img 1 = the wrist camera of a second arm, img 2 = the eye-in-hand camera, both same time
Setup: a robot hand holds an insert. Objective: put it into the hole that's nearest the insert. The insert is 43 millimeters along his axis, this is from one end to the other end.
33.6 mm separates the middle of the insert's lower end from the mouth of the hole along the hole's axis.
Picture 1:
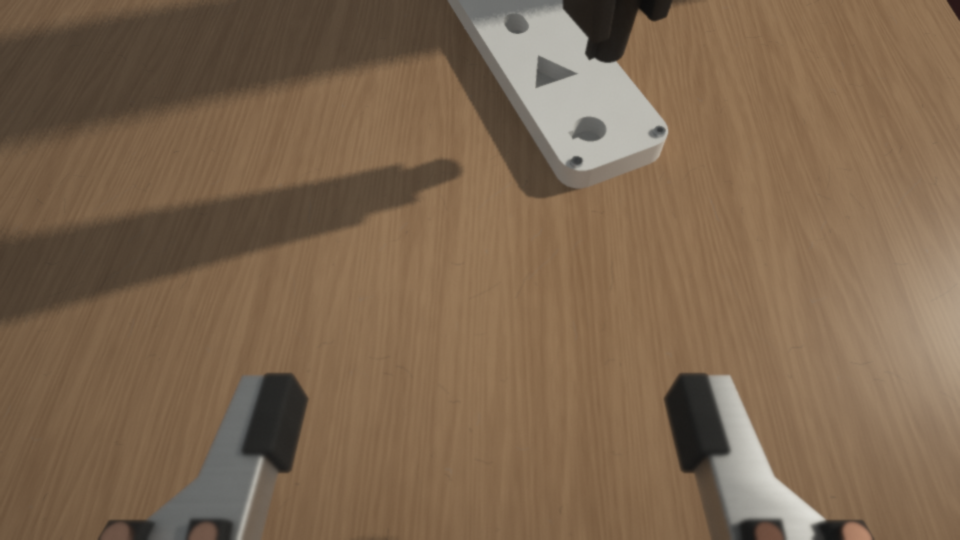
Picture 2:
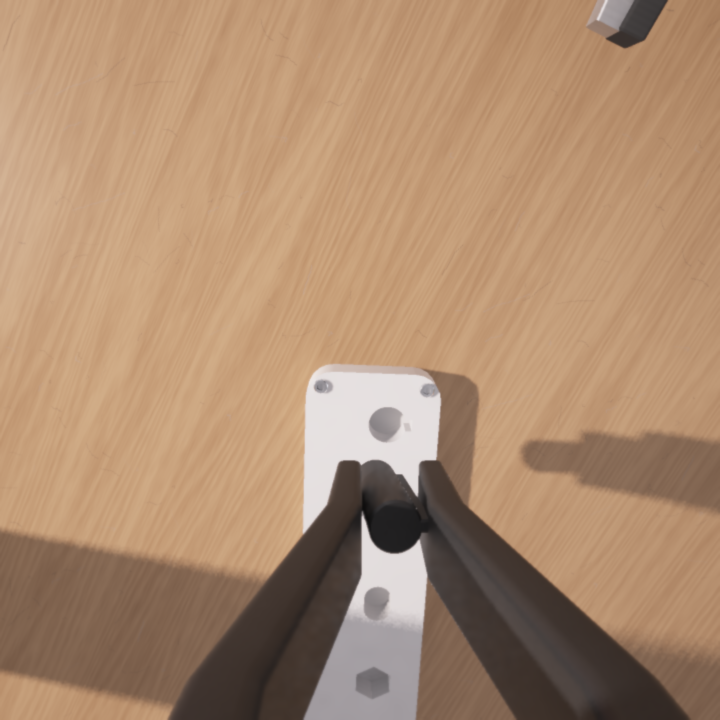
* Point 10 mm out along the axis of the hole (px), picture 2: [389, 434]
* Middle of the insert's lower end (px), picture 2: [375, 479]
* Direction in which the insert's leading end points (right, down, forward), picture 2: [-0.08, -0.04, 1.00]
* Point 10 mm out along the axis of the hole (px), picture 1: [592, 111]
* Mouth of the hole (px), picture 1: [589, 128]

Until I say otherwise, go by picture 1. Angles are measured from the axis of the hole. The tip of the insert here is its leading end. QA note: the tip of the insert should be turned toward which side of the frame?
Right

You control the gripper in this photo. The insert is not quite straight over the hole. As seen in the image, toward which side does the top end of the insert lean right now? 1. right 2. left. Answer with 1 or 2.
1

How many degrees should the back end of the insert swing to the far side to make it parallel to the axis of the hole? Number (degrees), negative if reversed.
+11

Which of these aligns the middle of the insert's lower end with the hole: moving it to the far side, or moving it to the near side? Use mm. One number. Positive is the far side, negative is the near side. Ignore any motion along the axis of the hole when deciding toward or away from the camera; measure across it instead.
-8.2

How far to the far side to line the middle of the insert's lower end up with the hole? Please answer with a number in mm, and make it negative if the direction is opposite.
-8.2
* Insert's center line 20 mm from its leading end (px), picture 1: [618, 8]
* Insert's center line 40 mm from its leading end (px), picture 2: [393, 523]
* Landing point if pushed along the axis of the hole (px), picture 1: [594, 115]
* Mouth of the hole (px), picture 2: [387, 424]
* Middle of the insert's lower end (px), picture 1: [607, 49]
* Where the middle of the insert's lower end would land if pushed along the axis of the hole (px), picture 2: [371, 439]

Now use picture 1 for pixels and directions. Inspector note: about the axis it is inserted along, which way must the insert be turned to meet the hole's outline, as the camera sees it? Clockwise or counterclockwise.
clockwise

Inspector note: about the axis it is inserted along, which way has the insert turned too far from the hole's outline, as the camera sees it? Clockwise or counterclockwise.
counterclockwise
